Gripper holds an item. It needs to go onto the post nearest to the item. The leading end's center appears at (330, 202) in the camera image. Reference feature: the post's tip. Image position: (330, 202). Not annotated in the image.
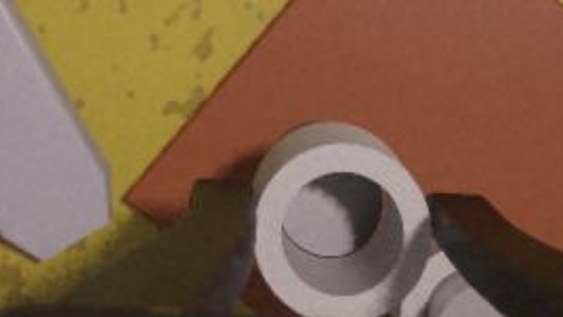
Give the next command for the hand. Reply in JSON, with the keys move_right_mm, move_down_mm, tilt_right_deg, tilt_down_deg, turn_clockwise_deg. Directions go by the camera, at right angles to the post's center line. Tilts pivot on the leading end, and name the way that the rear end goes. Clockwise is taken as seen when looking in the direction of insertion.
{"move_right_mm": 0.0, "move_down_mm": 0.0, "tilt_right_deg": 0, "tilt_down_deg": 0, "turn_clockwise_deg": 0}
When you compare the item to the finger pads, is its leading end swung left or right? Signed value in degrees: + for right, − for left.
0
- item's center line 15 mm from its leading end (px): (340, 229)
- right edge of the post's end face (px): (383, 202)
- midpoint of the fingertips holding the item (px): (337, 202)
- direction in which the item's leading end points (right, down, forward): [-0.01, 0.05, 1.00]
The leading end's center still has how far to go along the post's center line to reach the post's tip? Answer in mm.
Unclear from nearly end-on: probably 0 to 15 mm. A side view would help.
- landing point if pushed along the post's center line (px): (330, 202)
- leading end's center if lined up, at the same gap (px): (330, 202)
